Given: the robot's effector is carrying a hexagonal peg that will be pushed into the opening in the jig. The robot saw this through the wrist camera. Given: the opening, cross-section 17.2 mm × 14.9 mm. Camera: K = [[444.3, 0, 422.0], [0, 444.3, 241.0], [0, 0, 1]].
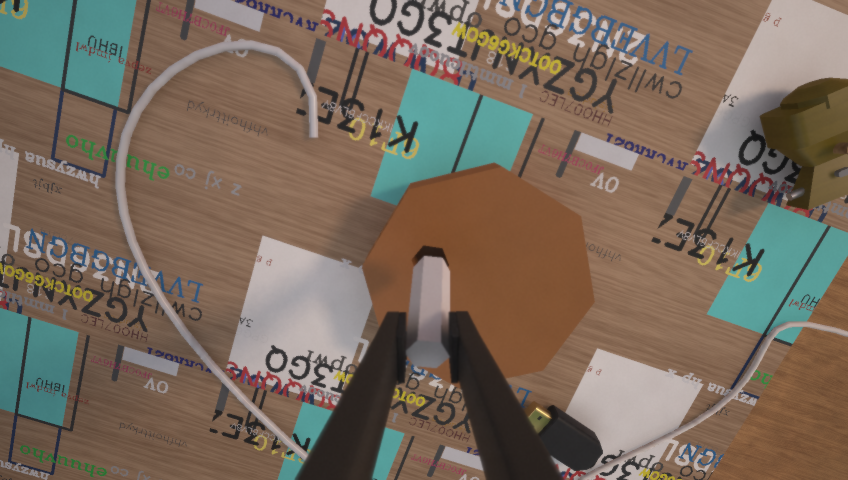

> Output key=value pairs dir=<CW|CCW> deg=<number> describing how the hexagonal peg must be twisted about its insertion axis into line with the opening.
dir=CW deg=3
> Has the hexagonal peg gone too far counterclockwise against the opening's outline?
Yes
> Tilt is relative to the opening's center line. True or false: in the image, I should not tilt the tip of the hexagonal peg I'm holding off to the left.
False
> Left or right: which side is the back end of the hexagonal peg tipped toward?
Left
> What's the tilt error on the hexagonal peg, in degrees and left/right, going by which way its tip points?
3° right
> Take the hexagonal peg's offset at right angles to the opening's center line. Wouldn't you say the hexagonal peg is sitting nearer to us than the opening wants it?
Yes
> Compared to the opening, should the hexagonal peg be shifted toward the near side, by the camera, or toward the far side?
Toward the far side, 3.1 mm.
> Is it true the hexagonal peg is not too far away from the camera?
Yes
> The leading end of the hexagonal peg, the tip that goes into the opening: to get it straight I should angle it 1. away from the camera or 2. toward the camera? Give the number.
1
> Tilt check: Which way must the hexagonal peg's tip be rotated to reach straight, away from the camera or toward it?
The tip must be rotated 21° away from the camera.
